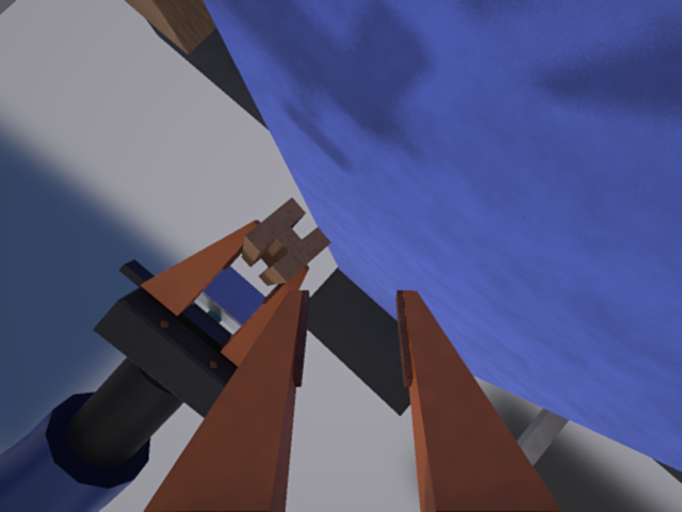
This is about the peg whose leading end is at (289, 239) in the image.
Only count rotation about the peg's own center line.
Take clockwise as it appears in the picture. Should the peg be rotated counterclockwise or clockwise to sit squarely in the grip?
counterclockwise
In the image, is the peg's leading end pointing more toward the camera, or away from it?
toward
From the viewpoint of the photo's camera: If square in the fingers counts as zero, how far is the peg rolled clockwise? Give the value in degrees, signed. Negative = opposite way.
+6
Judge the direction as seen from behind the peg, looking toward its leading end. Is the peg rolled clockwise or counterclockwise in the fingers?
counterclockwise
